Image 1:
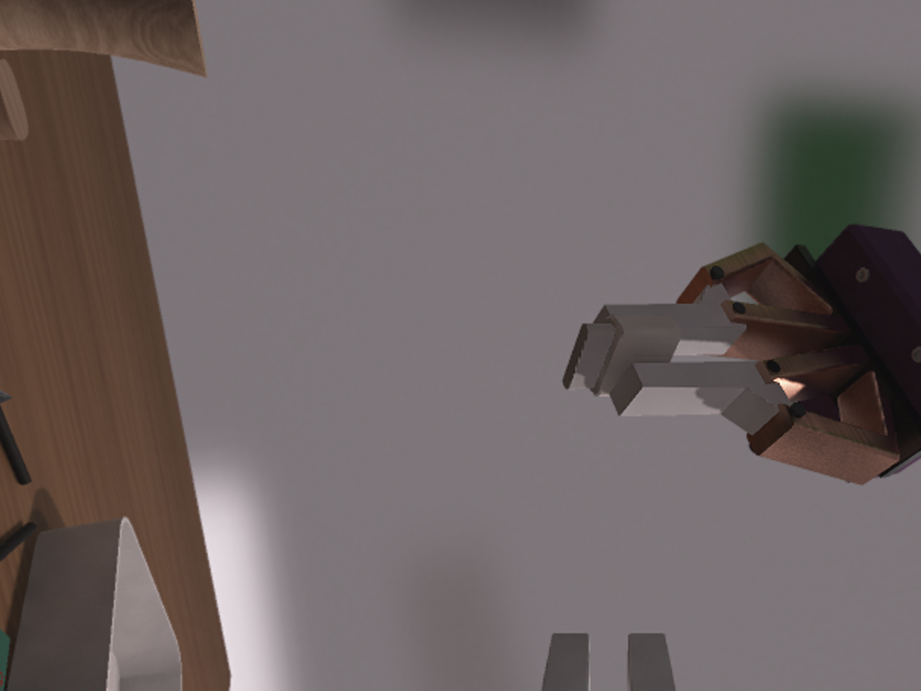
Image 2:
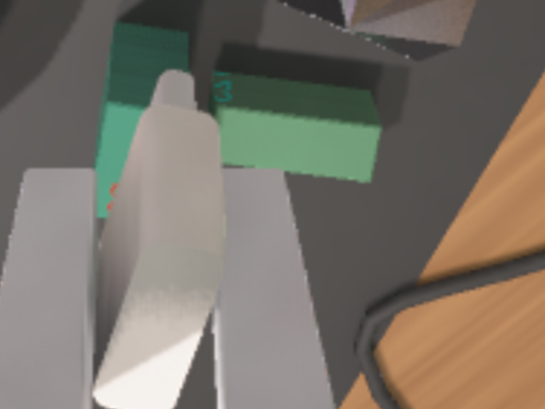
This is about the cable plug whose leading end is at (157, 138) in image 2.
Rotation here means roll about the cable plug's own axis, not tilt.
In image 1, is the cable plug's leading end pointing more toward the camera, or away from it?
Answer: toward

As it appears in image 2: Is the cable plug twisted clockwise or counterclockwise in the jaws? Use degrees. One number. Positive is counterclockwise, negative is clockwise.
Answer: -15

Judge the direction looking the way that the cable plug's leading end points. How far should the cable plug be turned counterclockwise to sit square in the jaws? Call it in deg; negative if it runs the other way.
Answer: 15
